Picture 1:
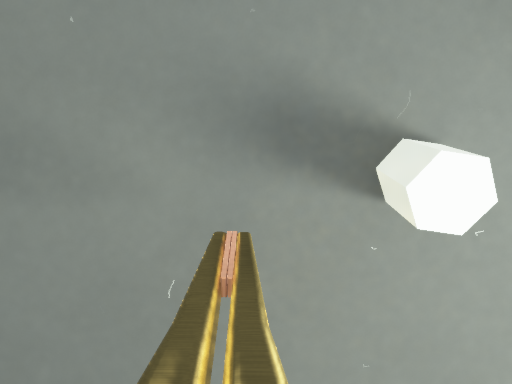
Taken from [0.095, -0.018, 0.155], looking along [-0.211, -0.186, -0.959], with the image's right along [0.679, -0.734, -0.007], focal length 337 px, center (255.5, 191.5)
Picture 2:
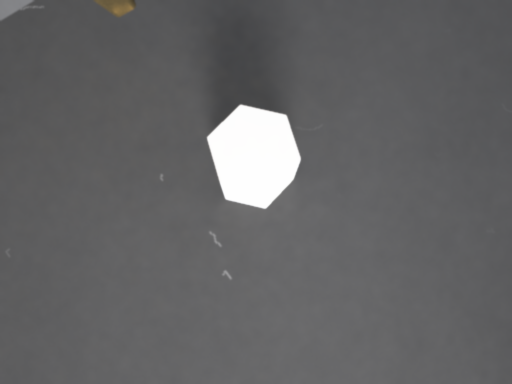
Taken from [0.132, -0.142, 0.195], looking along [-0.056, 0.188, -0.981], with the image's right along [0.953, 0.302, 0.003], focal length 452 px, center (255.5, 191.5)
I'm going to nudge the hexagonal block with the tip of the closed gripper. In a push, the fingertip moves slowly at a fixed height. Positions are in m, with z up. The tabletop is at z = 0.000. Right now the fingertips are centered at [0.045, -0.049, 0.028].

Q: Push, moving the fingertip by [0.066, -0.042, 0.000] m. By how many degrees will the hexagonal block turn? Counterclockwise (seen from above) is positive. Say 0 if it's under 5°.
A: 0
